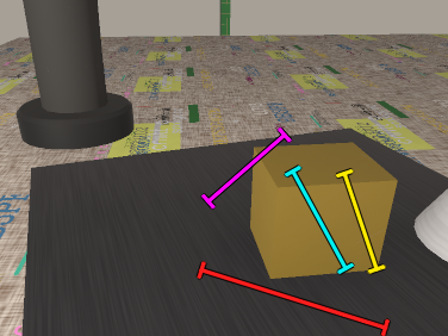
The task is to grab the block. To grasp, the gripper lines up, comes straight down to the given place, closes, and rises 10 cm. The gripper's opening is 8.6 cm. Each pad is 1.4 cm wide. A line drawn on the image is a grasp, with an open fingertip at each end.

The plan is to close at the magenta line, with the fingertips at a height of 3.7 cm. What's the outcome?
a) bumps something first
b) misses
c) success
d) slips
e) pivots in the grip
d
